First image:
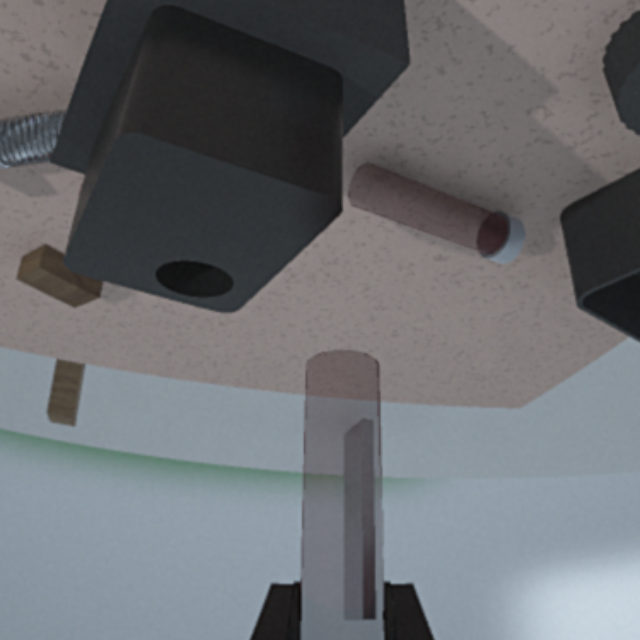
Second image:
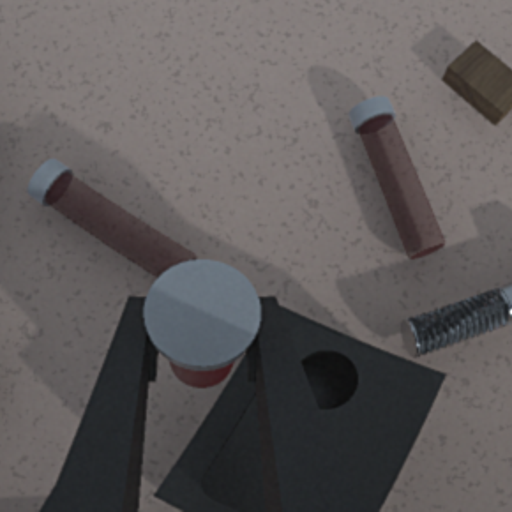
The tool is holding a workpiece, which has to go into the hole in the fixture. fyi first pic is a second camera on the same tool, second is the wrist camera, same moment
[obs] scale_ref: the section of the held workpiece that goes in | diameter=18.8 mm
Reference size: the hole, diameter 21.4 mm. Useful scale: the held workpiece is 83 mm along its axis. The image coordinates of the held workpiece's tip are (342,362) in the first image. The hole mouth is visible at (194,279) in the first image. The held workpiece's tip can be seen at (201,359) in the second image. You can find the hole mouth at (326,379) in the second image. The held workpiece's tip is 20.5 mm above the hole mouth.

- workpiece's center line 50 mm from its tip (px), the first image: (342,555)
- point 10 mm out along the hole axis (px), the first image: (190,313)
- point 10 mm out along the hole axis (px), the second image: (330,376)
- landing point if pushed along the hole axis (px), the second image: (201,367)
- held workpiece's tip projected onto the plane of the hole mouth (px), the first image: (342,292)

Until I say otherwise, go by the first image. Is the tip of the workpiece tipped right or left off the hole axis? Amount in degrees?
0°

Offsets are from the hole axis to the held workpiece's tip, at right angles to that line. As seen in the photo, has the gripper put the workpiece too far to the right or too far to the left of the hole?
It has put it too far to the right.

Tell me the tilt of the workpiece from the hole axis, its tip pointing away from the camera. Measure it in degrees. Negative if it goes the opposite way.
1

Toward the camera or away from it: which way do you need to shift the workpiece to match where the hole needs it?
Toward

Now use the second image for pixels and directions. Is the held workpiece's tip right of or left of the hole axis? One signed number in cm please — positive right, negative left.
-3.98

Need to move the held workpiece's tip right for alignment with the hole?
yes
